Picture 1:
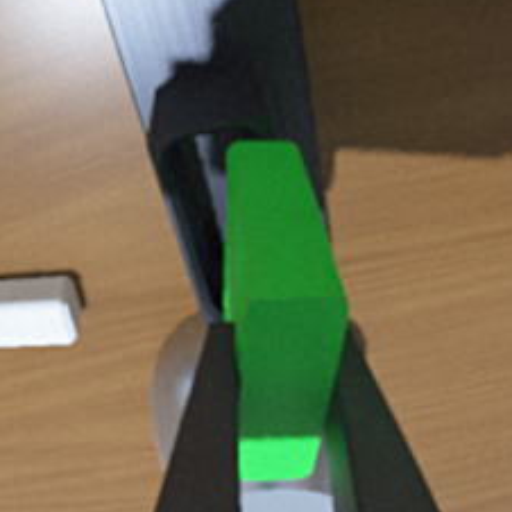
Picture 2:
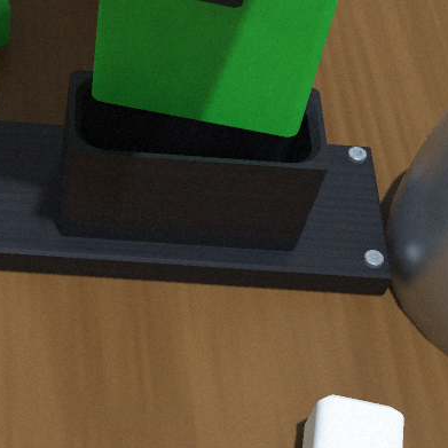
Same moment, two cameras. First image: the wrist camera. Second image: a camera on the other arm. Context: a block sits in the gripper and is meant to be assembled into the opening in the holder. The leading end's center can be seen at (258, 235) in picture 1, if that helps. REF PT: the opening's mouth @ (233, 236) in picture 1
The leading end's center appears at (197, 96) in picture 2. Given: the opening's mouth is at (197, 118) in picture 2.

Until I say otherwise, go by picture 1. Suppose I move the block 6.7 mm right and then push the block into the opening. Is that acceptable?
Not yet. That move goes the wrong way. Tilt the block's tail end 2 deg to the far side, pivoting on its leading end. Twist it 12 deg counterclockwise, as seen from its tail end. Move the block 6.7 mm left. Then guide it straight in.
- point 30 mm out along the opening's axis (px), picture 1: (240, 314)
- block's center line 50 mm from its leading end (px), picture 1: (280, 375)
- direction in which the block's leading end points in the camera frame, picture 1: [-0.03, -0.70, 0.71]
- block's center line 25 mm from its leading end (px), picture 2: (212, 18)
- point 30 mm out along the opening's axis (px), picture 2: (220, 26)
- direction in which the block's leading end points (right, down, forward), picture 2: [-0.03, 0.52, 0.86]
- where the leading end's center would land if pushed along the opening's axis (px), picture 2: (196, 100)
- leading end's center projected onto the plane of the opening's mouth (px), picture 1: (258, 232)

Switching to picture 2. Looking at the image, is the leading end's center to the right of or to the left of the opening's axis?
left

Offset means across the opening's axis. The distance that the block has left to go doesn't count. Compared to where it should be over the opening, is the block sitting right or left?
left

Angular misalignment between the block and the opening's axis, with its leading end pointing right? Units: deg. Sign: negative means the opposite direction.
3
